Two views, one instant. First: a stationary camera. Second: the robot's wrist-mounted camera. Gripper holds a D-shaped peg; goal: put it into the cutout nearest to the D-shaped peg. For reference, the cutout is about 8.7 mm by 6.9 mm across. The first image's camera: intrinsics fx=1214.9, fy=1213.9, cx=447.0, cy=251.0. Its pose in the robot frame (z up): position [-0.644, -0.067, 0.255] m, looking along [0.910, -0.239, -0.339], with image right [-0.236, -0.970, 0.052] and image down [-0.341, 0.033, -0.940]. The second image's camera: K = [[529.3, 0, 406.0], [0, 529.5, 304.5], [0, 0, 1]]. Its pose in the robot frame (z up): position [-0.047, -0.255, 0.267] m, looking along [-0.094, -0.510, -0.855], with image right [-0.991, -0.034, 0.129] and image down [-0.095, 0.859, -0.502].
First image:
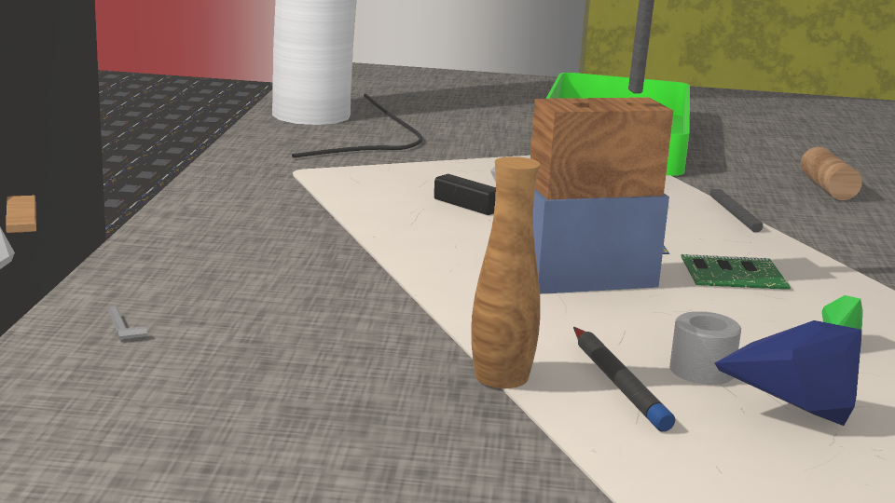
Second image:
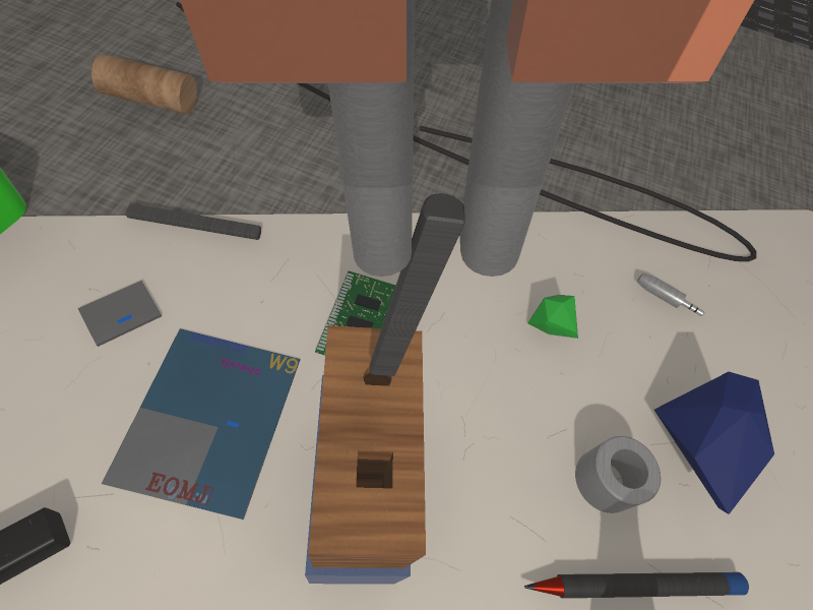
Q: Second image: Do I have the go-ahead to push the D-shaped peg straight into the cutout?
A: No. Tilt the D-shaped peg's tail end 4 degrees to the left, pivoting on its tip. Shift the D-shaped peg 0.0010 m to the left. Then guide it straight in.
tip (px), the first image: (634, 91)
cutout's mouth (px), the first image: (632, 104)
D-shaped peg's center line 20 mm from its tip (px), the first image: (639, 54)
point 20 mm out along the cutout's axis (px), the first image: (636, 67)
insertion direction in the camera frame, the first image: [-0.05, 0.94, 0.34]
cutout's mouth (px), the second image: (377, 377)
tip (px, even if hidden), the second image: (382, 368)
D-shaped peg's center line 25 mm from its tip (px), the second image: (397, 330)
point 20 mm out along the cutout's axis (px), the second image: (383, 349)
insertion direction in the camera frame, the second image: [-0.13, 0.50, 0.85]
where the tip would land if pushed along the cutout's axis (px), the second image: (380, 377)
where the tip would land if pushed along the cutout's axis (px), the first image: (633, 105)
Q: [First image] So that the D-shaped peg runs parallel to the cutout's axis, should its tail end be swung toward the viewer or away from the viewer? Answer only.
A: away
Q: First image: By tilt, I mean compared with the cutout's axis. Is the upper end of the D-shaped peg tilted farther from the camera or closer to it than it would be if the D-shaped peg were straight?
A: closer
